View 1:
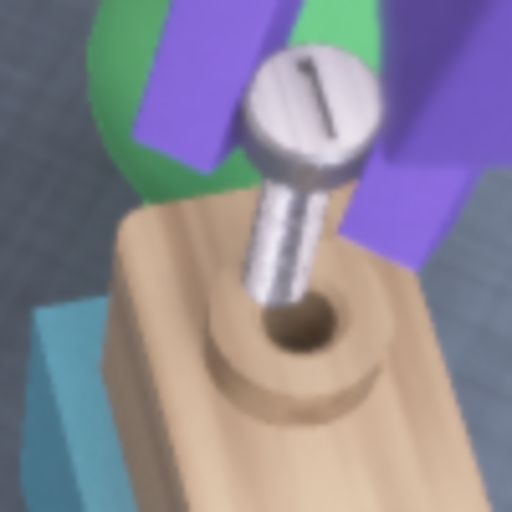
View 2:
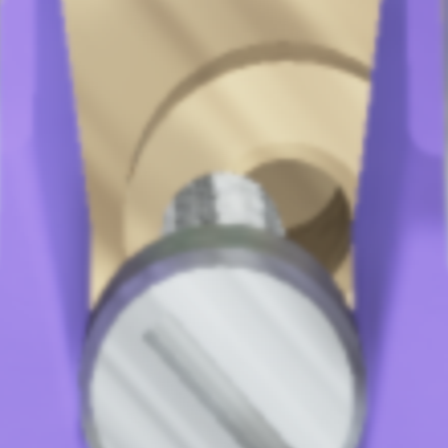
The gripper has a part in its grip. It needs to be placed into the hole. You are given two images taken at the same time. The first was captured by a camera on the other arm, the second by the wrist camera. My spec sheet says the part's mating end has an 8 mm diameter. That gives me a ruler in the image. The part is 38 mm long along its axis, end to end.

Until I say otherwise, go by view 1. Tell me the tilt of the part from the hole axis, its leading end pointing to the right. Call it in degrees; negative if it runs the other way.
0
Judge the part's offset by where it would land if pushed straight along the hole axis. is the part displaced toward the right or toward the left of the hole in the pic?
toward the left
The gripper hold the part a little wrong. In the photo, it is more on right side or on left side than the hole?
Left side
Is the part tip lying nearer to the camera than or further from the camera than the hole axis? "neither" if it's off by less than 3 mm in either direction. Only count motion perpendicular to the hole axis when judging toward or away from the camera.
neither
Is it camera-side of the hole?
No.
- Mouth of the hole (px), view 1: (300, 314)
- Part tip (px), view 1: (274, 279)
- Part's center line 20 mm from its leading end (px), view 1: (295, 189)
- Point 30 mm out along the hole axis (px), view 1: (336, 177)
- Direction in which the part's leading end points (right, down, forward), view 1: [0.01, 0.37, 0.93]
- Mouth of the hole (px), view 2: (287, 232)
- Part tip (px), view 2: (221, 231)
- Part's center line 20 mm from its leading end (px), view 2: (222, 309)
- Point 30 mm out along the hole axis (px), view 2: (299, 351)
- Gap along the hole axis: 3 mm
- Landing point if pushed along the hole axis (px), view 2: (221, 219)
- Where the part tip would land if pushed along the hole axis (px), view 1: (271, 293)
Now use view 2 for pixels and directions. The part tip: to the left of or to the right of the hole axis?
Left
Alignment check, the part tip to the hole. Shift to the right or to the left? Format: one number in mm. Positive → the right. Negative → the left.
+4
